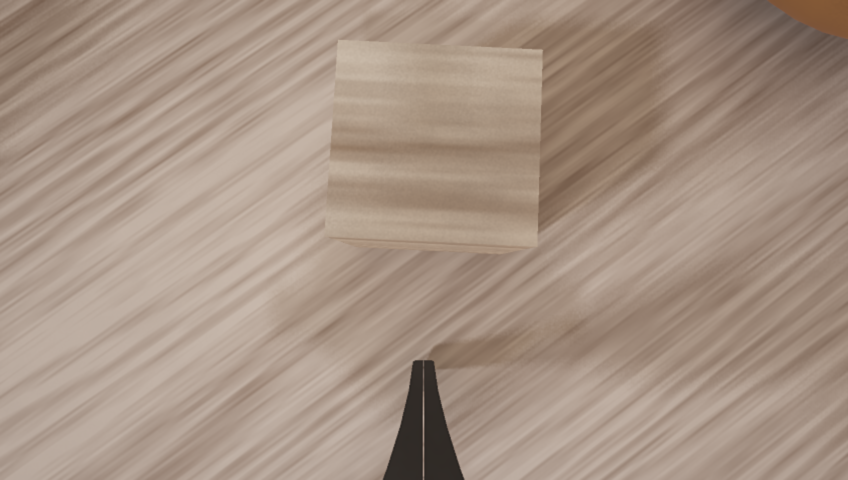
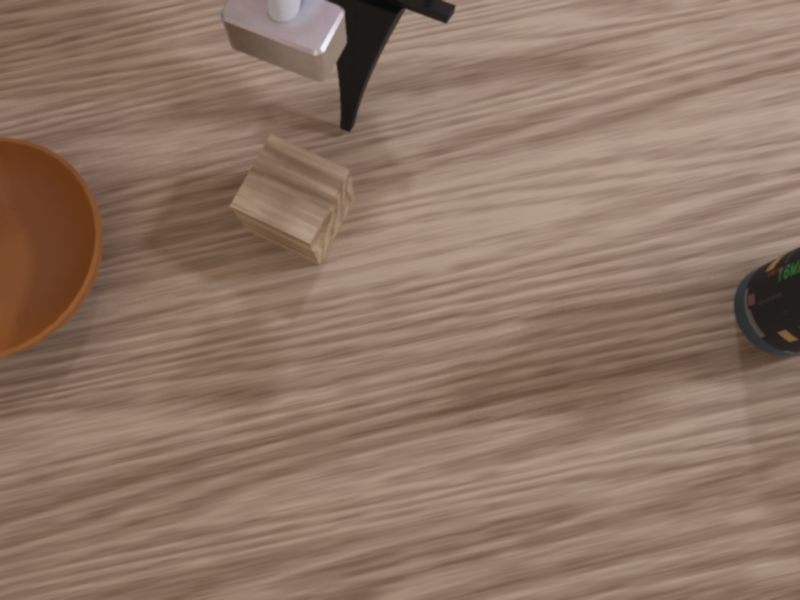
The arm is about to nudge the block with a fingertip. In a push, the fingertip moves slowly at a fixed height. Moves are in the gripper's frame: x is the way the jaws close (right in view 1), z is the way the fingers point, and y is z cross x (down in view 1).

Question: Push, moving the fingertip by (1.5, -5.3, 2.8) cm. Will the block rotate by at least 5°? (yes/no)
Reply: yes
